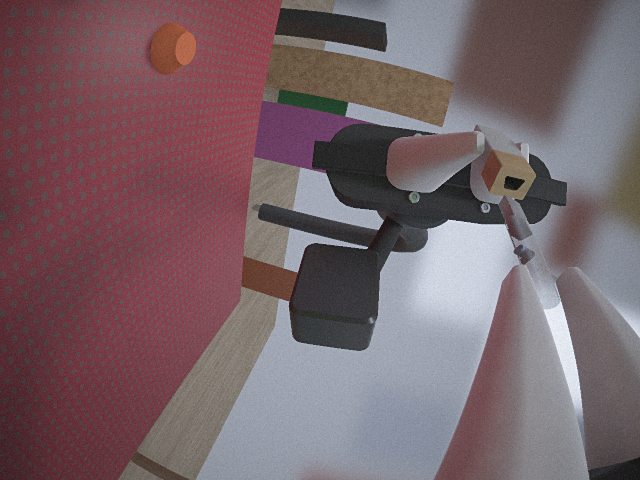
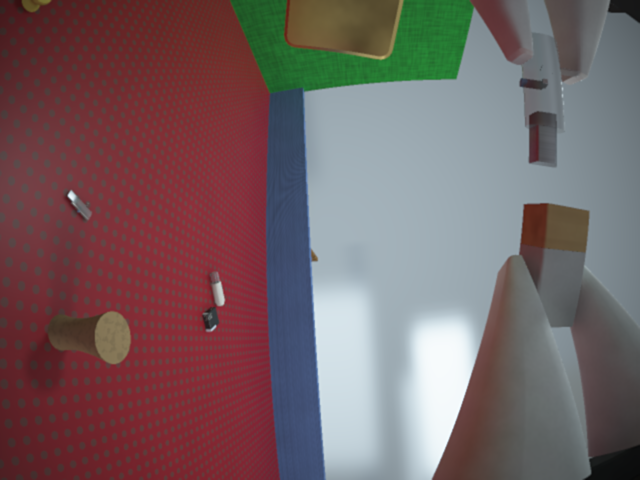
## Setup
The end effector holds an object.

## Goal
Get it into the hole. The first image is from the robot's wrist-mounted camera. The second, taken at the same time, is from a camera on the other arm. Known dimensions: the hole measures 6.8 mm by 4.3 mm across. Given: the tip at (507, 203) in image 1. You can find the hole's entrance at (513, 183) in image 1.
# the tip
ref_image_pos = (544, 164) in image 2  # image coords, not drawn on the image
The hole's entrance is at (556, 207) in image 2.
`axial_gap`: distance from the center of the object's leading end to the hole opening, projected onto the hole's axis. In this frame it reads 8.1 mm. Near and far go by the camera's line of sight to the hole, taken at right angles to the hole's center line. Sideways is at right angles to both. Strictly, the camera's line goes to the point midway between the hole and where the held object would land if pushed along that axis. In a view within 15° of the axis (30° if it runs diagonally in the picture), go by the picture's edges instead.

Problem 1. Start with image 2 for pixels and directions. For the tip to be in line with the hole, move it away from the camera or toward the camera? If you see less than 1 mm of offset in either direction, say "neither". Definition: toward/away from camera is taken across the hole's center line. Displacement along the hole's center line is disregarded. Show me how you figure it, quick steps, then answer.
Image 2: tip at (544, 164), hole at (556, 207)
Image 1: tip at (507, 203), hole at (513, 183)
Let g be the gap along the axis, d the offset away from image 2's camera, and s the offset to the right in image 2
s ≈ -3.0 mm
In image 2 it looks 8.4 mm out along the axis: 1.0 g - 0.08 d = 8.4
In image 1 it looks -3.8 mm across the axis (right is positive): 1.0 d + 0.05 s = -3.8
Solving: g = 8.1 mm, d = -3.6 mm
Answer: Away
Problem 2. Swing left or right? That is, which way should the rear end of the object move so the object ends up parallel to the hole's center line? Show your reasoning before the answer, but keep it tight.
Tip at (544, 164)
20 mm back along its center line: (541, 74)
If it were straight, that would be at (539, 74)
The difference has a component of 2.3 px right
At about 4.37 px/mm, that's 2.3 / 4.37 = 0.5 mm
Its rear end leans asin(0.5 / 20) = 1° that way, so its tip points left
Answer: Left
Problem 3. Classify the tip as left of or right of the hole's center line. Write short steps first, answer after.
Tip at (544, 164), hole at (556, 207)
Gap along the axis ≈ 8.1 mm
Pushed straight in, it lands at (543, 204)
Its miss has a component of 13.6 px left
Scale that way ≈ 4.57 px/mm
Offset = 13.6 / 4.57 = 3.0 mm
Answer: Left
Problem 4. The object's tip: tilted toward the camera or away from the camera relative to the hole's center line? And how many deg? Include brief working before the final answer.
Tip at (544, 164)
20 mm back along its center line: (541, 74)
If it were straight, that would be at (539, 74)
The difference has a component of 0.3 px toward the camera
At about 2.08 px/mm, that's 0.3 / 2.08 = 0.1 mm
Its rear end leans asin(0.1 / 20) = 0° that way
Answer: 0°
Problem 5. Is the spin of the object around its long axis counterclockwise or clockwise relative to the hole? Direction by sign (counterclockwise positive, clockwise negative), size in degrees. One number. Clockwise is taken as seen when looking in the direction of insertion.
-20
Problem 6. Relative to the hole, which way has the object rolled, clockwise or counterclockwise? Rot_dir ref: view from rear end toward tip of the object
Clockwise
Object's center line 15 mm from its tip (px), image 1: (527, 248)
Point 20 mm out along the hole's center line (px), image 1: (539, 236)
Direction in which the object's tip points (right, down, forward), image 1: [0.06, -0.76, 0.65]
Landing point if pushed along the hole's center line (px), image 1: (498, 184)
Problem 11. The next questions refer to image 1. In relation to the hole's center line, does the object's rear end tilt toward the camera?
No
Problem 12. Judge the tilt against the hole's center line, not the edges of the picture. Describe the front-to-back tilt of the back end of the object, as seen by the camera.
Leaning away from the camera
